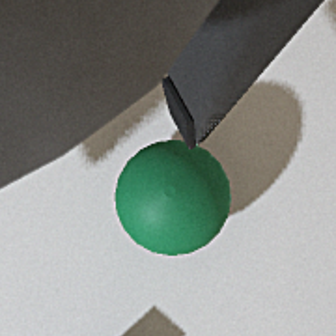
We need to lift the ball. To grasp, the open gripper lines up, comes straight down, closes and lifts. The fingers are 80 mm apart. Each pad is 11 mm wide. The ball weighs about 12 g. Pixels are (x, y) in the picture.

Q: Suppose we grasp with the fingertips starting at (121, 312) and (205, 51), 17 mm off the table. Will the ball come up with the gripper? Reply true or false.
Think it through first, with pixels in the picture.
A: Way in: clear.
The fingers overlap it by 16 mm from their tips.
Width at the pads: 33 mm
Once gripped, the pads press on it about 10° from head-on.
Weight: about 12 g
Center of mass: (173, 197), 4 mm horizontally from the middle of where it's gripped
The pads can hold that.
Answer: true
